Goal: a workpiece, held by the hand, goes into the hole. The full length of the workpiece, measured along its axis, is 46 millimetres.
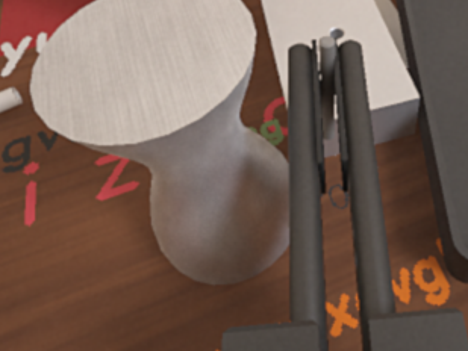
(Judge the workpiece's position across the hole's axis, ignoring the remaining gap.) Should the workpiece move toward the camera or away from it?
away
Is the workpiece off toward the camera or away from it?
toward
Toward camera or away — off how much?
47.7 mm toward the camera.
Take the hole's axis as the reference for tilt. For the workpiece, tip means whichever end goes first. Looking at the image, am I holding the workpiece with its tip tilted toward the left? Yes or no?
Yes
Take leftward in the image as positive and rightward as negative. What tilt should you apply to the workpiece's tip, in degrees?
-3°
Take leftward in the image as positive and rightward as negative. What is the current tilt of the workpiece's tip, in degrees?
3°
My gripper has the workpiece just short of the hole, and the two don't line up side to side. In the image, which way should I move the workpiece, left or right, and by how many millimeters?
Right, 6.5 mm
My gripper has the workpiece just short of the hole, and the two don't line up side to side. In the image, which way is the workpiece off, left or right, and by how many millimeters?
Left, 6.5 mm
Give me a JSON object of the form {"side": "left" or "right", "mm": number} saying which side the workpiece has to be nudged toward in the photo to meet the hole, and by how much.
{"side": "right", "mm": 6.5}
